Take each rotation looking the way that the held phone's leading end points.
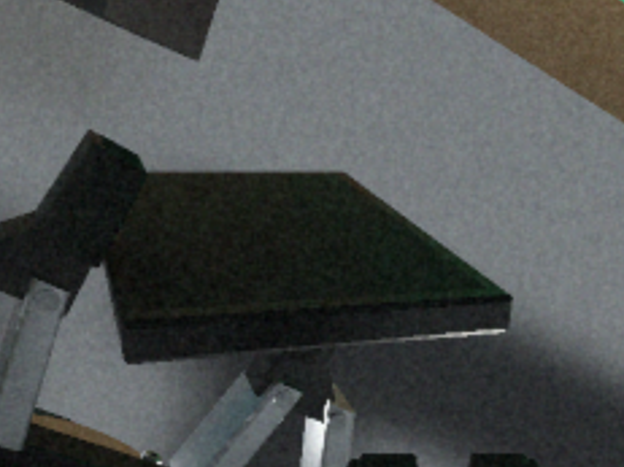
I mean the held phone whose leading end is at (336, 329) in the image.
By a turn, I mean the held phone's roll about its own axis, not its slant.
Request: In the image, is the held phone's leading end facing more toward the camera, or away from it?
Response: toward
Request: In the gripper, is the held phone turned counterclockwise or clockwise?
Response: clockwise
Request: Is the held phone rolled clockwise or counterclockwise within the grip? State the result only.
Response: clockwise
